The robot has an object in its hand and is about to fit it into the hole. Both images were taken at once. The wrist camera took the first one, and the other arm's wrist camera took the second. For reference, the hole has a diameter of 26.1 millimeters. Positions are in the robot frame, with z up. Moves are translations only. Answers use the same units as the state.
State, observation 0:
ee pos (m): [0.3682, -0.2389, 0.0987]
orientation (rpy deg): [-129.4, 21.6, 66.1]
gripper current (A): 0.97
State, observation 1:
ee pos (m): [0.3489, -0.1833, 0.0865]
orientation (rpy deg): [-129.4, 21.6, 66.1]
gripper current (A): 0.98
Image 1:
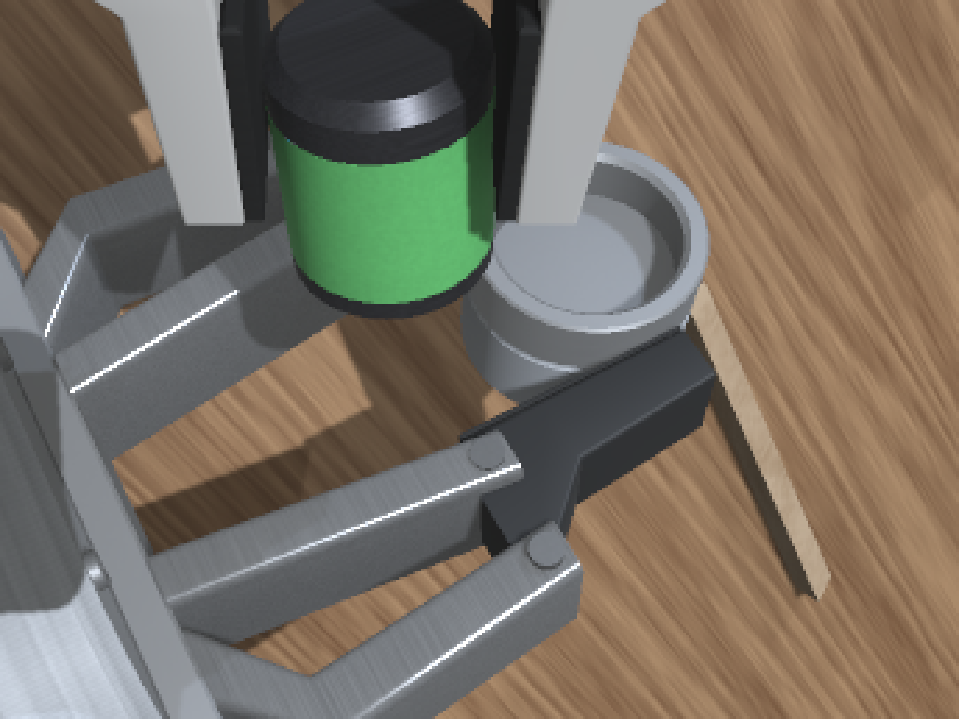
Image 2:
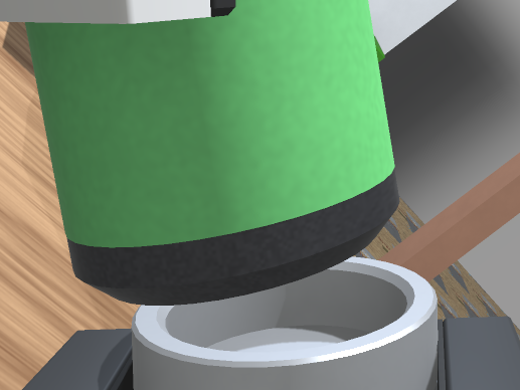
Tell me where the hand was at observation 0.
[0.3682, -0.2389, 0.0987]
